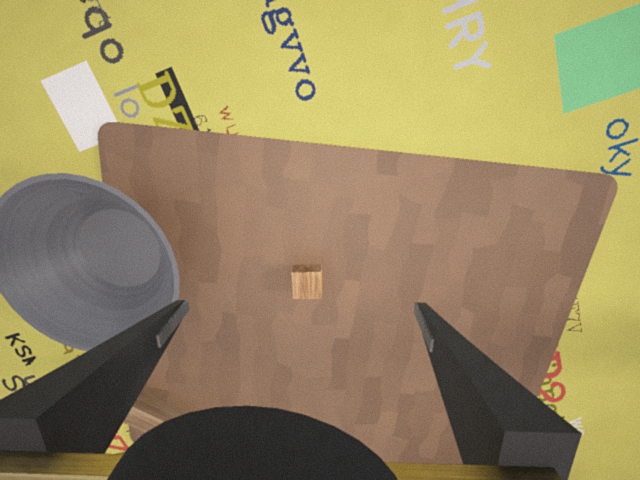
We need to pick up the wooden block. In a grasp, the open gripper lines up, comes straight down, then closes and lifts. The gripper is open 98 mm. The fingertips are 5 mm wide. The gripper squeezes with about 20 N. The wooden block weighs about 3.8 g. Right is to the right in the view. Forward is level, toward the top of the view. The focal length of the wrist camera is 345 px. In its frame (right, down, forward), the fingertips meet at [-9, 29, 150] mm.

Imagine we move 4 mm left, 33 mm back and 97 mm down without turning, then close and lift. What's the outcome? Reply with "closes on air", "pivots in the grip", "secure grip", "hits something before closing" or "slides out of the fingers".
secure grip
